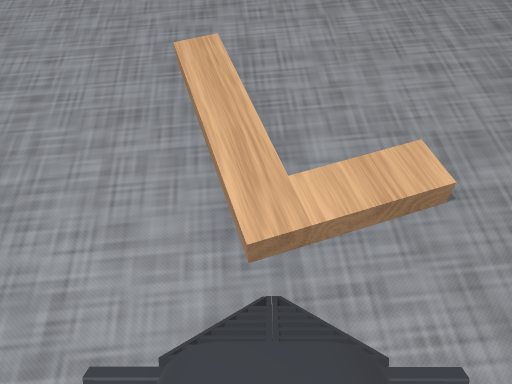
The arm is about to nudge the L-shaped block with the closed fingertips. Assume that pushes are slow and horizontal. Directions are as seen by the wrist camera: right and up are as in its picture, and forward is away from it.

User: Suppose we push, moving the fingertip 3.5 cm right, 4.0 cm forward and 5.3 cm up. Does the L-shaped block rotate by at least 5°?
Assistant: Yes
